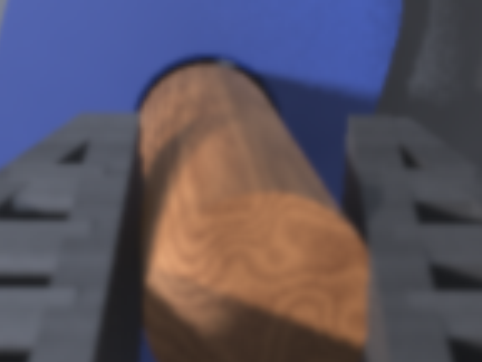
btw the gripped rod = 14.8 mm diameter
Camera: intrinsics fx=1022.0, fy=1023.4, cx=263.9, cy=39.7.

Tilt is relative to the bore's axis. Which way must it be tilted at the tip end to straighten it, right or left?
right

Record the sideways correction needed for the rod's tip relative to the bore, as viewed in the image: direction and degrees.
Right, 3.5°

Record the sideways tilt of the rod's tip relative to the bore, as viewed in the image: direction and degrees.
Left, 3.5°
